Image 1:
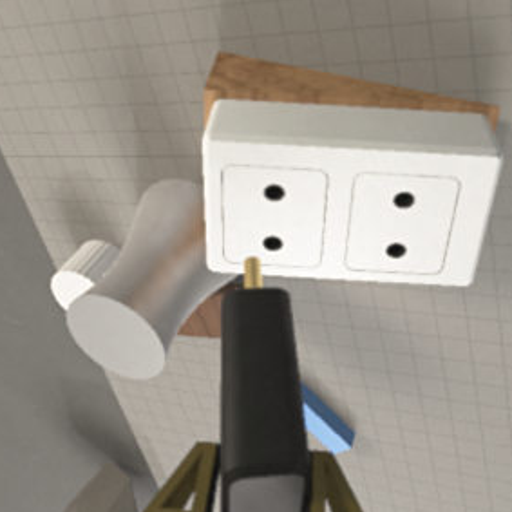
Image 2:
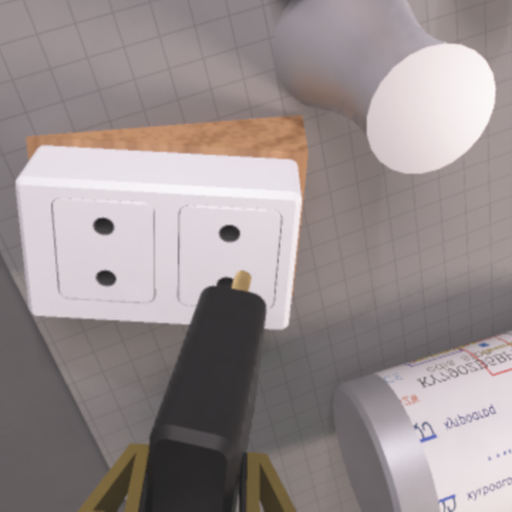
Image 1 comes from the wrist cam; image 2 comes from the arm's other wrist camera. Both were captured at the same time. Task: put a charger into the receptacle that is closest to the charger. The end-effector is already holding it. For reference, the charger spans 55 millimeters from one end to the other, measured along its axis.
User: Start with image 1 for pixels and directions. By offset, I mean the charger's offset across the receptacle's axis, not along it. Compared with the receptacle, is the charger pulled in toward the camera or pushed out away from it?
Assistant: Pushed out

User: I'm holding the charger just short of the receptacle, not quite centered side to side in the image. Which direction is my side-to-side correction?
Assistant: Rightward.

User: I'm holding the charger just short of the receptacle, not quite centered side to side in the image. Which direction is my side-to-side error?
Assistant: Leftward.

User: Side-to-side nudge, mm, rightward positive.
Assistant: 3.8 mm

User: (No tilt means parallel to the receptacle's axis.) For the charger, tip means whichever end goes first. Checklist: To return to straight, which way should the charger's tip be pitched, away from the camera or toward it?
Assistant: The tip should be pitched 2° away from the camera.

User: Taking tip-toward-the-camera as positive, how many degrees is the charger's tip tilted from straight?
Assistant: 2 degrees

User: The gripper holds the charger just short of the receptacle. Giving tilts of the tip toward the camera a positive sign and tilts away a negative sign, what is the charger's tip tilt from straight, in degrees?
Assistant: +2°

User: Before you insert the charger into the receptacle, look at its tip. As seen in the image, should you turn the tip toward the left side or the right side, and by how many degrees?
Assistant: The right side, 9 degrees

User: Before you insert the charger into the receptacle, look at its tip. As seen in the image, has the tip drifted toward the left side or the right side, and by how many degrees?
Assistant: The left side, 9 degrees
